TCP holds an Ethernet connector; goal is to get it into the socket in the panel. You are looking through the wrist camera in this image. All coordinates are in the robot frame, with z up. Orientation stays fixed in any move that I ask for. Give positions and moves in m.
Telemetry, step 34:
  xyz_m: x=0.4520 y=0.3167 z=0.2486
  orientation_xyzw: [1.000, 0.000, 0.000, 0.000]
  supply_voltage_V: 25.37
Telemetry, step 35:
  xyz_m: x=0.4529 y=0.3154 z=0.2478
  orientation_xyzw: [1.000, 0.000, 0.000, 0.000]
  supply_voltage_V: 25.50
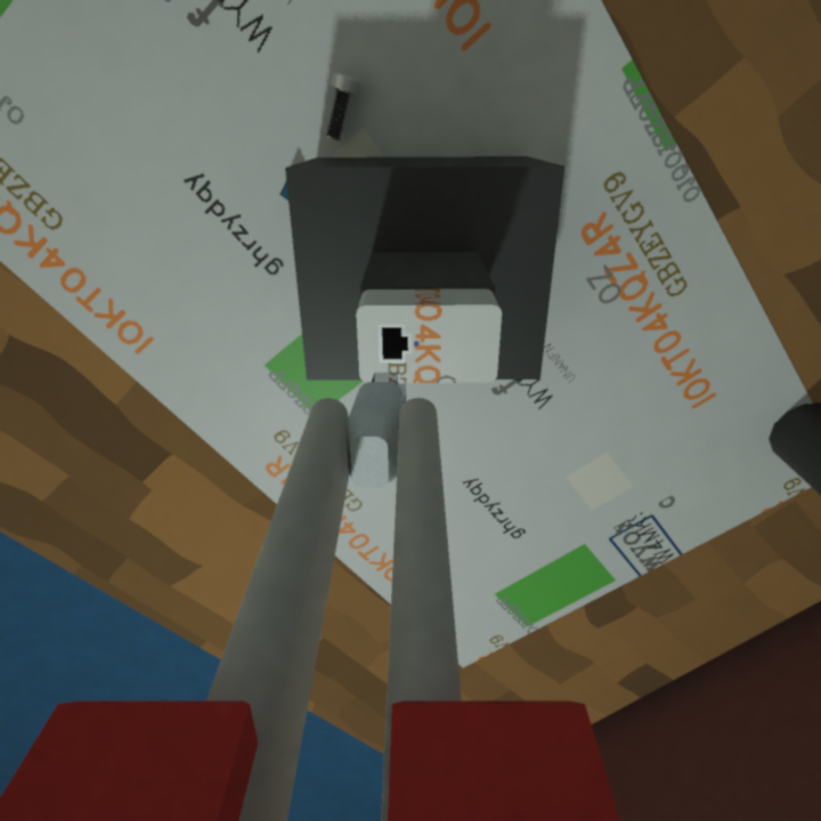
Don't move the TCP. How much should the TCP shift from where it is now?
x=0.0000 y=0.0000 z=0.0000
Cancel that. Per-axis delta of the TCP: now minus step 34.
x=0.0009 y=-0.0013 z=-0.0008
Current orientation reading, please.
[1.000, 0.000, 0.000, 0.000]
